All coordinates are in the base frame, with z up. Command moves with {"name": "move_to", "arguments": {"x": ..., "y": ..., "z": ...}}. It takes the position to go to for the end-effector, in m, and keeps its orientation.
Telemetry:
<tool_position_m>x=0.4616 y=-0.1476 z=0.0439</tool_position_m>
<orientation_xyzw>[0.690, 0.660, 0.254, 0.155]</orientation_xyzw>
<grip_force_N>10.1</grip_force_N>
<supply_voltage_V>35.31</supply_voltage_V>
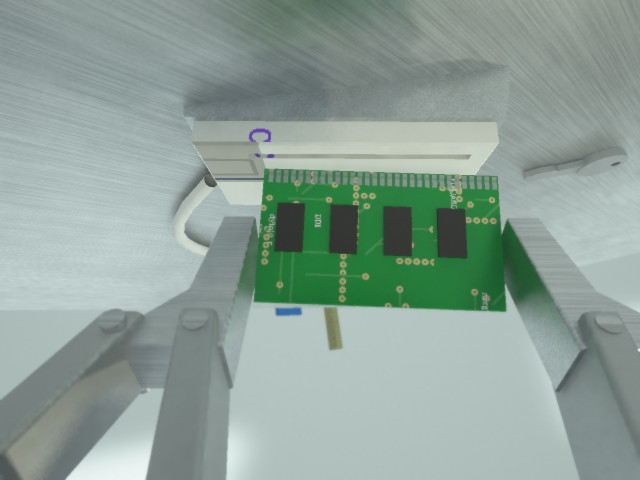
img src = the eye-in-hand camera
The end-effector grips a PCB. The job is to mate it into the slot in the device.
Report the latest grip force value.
10.1 N
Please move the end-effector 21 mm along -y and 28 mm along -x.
{"name": "move_to", "arguments": {"x": 0.4336, "y": -0.1686, "z": 0.0439}}
